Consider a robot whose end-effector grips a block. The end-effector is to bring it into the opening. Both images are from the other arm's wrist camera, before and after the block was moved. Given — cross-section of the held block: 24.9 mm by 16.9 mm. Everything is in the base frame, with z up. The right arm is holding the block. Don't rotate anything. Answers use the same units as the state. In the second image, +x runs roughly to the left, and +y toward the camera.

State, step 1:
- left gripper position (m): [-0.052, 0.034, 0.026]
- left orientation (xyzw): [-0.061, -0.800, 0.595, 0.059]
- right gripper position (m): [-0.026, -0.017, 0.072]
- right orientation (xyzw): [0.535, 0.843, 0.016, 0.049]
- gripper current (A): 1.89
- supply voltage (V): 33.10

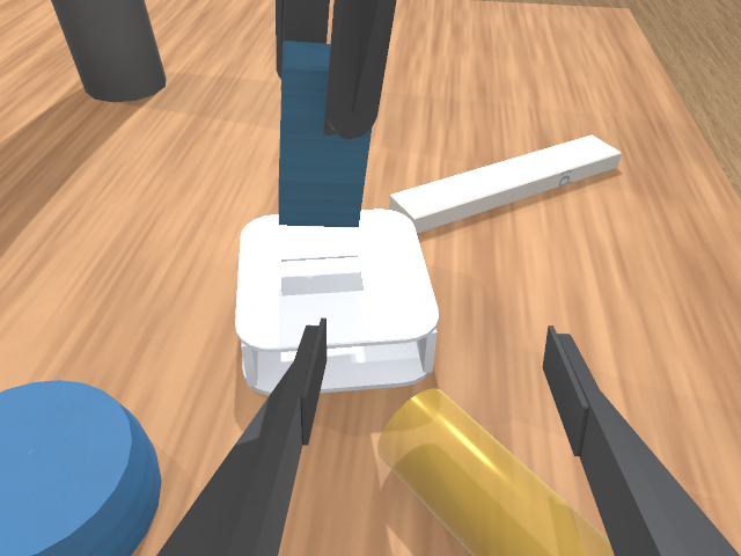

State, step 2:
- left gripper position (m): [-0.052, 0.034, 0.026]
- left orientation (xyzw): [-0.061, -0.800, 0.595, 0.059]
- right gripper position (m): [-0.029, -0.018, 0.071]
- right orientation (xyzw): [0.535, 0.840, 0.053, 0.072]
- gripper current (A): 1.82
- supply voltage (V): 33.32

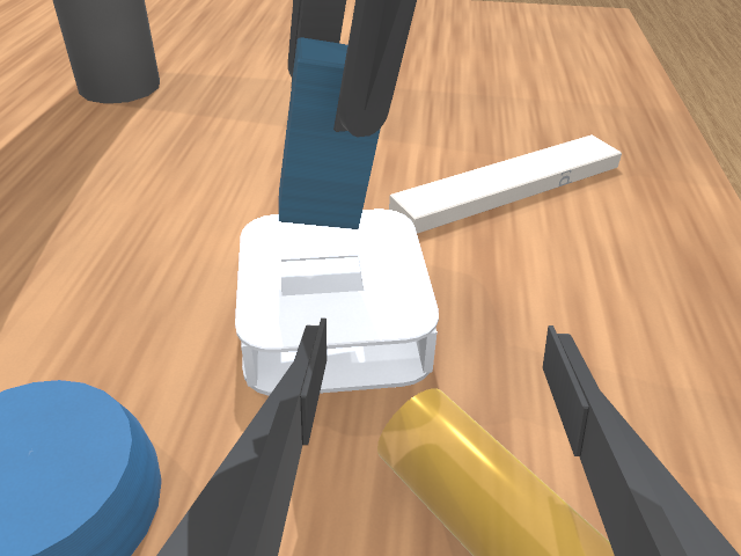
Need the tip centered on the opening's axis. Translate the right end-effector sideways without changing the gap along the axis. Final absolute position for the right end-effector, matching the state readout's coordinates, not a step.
[-0.029, -0.014, 0.071]

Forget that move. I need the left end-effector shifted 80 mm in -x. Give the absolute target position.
[-0.132, 0.034, 0.026]
